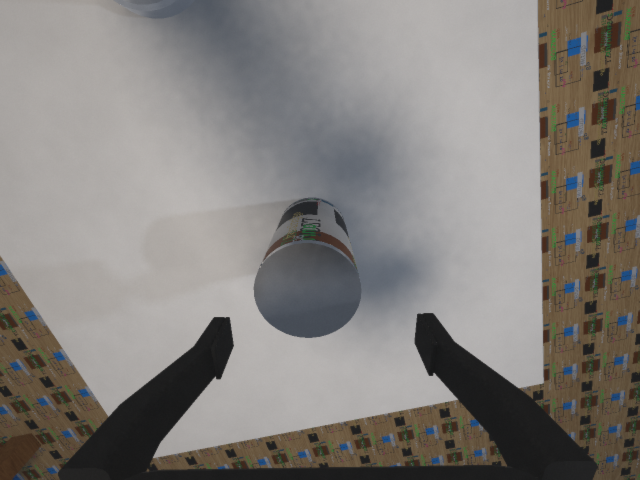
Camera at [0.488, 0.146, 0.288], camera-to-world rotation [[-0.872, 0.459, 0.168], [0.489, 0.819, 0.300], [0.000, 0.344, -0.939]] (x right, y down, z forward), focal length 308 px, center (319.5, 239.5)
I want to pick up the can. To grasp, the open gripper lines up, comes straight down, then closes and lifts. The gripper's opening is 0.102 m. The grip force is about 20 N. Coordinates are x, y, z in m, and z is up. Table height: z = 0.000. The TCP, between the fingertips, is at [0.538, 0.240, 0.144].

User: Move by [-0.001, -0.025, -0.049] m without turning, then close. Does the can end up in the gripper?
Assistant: Yes

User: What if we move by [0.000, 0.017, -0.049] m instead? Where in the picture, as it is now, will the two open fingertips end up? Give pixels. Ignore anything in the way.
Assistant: [263, 305] and [404, 303]

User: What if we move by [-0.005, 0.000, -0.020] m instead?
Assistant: [247, 308] and [414, 305]

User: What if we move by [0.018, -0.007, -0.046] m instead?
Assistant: [222, 294] and [368, 291]

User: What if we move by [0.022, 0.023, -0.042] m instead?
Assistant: [241, 330] and [383, 328]
